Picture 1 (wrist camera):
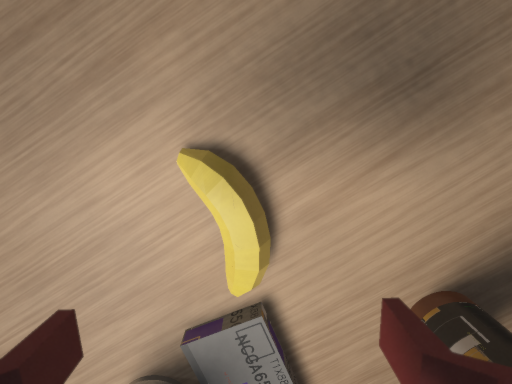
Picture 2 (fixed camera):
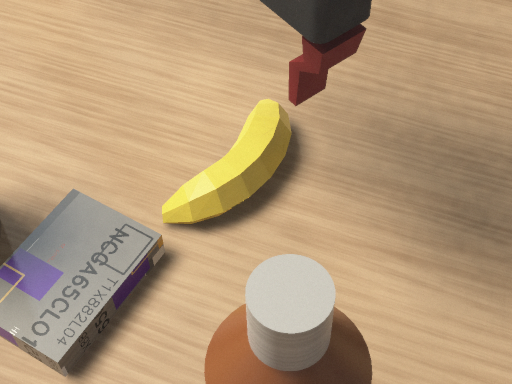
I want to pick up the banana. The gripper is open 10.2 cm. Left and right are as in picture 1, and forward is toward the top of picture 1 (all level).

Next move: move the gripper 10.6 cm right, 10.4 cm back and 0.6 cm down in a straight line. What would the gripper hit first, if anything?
The bottle
